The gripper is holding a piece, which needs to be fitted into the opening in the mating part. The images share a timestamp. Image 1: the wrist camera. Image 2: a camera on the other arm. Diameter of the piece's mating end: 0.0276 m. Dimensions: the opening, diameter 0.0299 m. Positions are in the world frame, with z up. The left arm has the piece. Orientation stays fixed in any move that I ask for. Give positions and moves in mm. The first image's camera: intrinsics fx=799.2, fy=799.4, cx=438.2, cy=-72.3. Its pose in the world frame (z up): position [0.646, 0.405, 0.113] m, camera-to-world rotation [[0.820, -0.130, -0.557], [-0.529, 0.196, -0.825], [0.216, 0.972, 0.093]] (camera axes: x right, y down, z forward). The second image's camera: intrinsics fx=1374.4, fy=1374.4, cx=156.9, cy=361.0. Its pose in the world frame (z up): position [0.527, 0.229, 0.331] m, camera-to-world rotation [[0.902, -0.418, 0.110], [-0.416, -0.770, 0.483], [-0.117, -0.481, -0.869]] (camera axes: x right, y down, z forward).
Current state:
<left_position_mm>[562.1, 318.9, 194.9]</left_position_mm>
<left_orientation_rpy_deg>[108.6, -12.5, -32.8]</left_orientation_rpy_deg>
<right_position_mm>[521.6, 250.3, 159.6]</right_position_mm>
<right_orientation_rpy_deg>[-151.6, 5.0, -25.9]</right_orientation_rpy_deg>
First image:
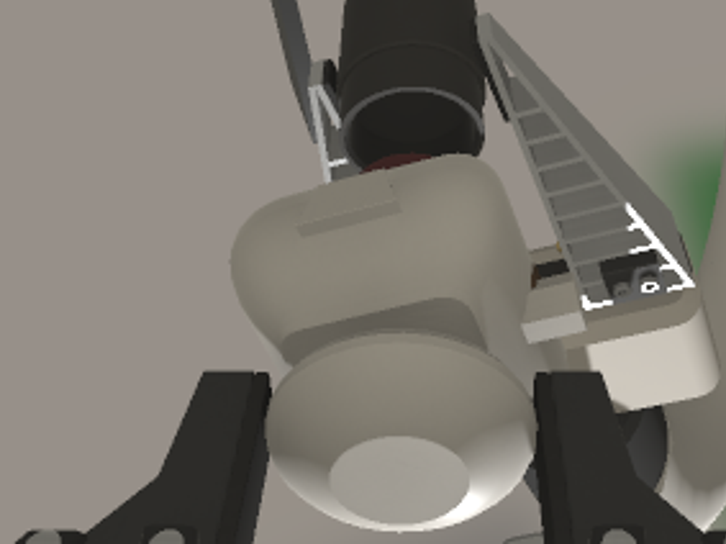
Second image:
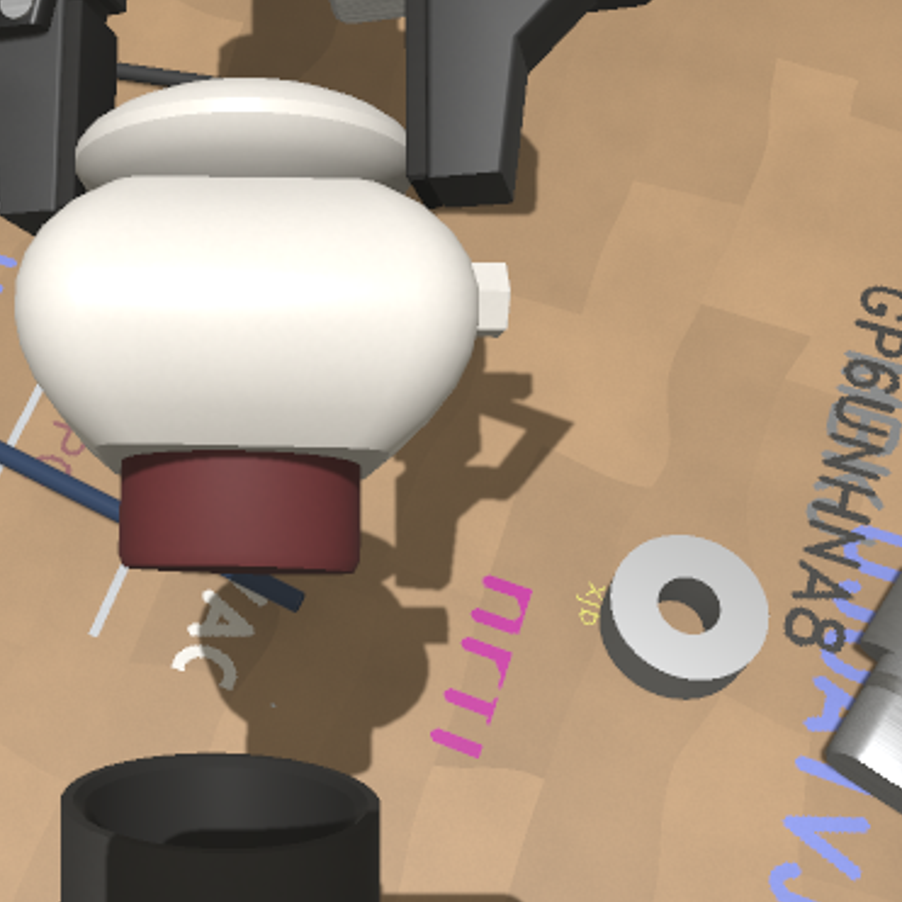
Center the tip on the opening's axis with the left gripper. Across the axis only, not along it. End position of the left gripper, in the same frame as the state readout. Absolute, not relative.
[559.2, 316.5, 201.3]

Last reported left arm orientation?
[108.6, -12.5, -32.8]

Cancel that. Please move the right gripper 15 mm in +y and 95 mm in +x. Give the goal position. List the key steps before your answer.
Now at [521.6, 250.3, 159.6]
Move by [95.0, 15.0, 0.0]
x: 521.6 + 95.0 = 616.6
y: 250.3 + 15.0 = 265.3
z: 159.6 + 0.0 = 159.6
=> [616.6, 265.3, 159.6]
